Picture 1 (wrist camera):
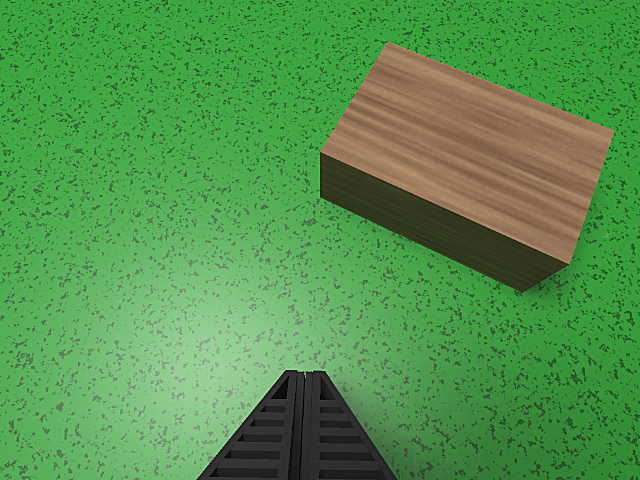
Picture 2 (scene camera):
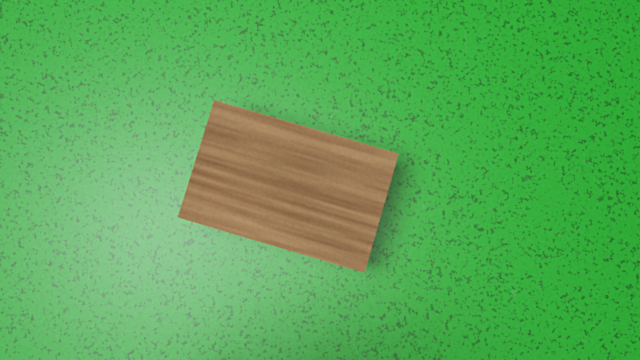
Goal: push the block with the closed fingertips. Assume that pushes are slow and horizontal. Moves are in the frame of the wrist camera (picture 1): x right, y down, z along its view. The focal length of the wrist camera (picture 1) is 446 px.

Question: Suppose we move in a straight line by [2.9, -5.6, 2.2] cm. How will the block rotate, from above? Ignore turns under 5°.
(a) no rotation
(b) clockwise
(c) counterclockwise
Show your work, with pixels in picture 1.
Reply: The push goes from [305, 388] to [401, 180].
In picture 1, it goes mostly up.
The center of mass is at [454, 166]. Projected to the push's height, it's at [451, 172].
The push's line passes left of the center of mass.
Pushing up, left of the center of mass, turns it clockwise.
Answer: b

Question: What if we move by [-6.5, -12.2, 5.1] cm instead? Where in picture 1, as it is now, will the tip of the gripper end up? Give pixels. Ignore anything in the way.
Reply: [136, 13]
